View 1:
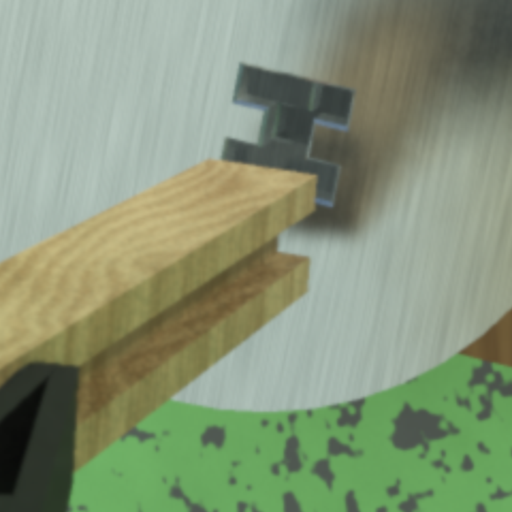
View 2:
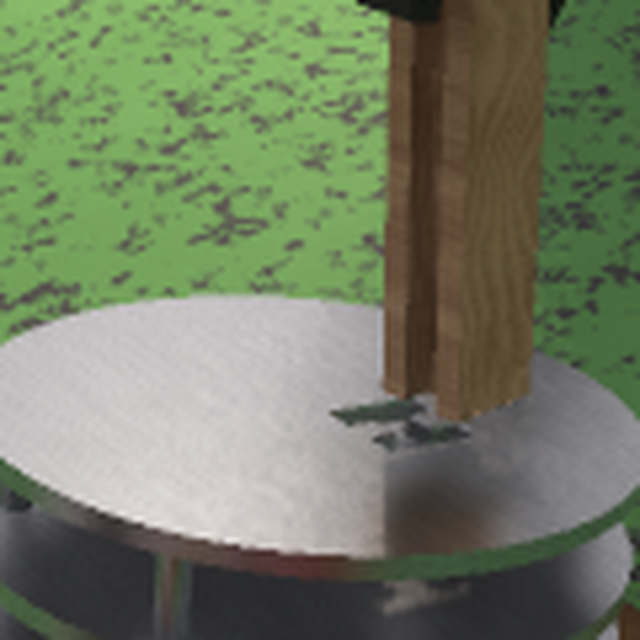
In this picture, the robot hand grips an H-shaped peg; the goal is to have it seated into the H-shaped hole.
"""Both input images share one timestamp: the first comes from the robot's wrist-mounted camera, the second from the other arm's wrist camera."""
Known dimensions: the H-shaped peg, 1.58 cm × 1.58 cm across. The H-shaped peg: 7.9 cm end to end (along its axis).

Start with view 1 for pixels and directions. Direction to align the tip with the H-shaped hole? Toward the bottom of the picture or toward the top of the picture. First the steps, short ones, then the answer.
Tip at (260, 223), H-shaped hole at (286, 134)
Gap along the axis ≈ 8.1 mm
Pushed straight in, it lands at (284, 202)
Its miss has a component of 68.9 px toward the bottom of the picture
Scale that way ≈ 7.03 px/mm
Offset = 68.9 / 7.03 = 9.8 mm
Final answer: Up

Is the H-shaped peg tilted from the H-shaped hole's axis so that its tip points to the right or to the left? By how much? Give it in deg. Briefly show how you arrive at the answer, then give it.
Tip at (260, 223)
30 mm back along its center line: (124, 308)
If it were straight, that would be at (150, 317)
The difference has a component of 26.7 px to the left
At about 8.54 px/mm, that's 26.7 / 8.54 = 3.1 mm
Its rear end leans asin(3.1 / 30) = 6° that way, so its tip points to the right
Final answer: Right, 6°

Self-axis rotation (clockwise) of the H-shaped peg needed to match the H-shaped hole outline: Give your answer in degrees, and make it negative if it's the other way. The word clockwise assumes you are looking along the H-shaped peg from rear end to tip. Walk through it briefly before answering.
Across its tip, its midline runs from (256, 275) to (264, 170)
Matched to the H-shaped hole, that would run from (250, 274) to (270, 171)
So it's rolled about 7° anticlockwise
Final answer: 7

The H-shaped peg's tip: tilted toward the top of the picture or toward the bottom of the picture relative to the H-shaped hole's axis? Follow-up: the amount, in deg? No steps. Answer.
Down, 1°
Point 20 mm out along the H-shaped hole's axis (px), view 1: (223, 179)
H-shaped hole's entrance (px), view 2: (403, 423)
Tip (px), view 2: (456, 395)
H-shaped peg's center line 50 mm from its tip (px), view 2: (467, 75)
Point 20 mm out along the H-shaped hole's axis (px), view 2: (417, 302)
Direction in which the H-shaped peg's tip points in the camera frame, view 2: [-0.07, 0.91, 0.41]
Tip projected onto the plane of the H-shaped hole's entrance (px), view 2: (450, 444)
